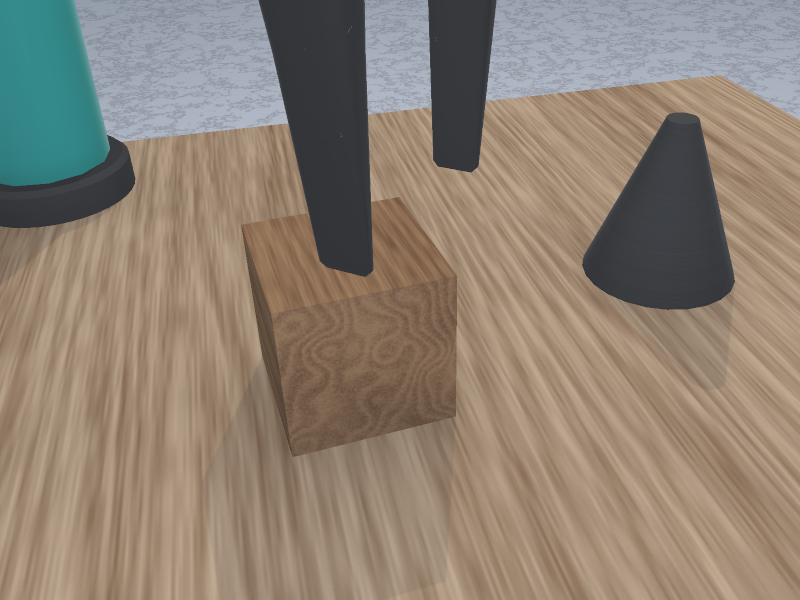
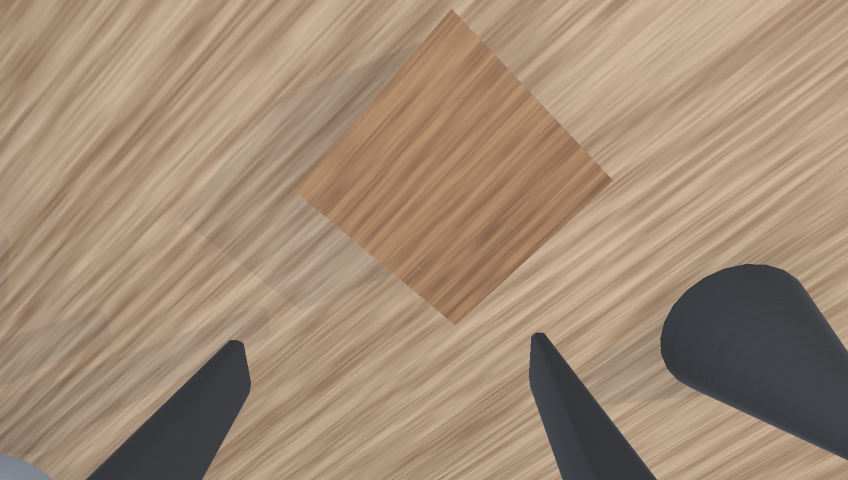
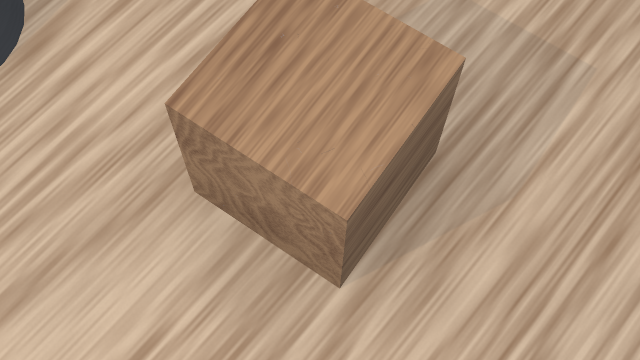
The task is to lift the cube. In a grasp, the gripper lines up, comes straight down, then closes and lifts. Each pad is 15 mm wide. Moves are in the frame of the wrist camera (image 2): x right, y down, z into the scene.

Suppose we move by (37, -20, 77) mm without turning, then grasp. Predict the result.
It slips out as the fingers close.
